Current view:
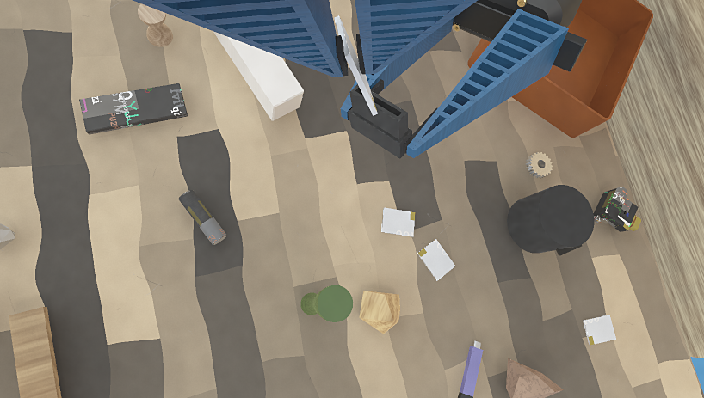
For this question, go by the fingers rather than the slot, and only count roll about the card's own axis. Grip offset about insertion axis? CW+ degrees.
-10°
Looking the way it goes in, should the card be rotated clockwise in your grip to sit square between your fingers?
Yes
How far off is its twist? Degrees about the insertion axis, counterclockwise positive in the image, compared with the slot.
-37
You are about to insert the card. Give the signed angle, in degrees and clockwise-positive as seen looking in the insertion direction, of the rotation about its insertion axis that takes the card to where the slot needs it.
-37°
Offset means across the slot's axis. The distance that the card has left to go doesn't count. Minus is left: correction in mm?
3 mm
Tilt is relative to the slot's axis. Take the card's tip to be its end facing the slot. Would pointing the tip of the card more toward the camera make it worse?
Yes
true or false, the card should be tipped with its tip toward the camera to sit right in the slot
false
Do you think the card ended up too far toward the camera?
Yes
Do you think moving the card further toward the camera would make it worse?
Yes
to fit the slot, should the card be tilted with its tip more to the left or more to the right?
left
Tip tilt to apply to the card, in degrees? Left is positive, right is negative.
+14°
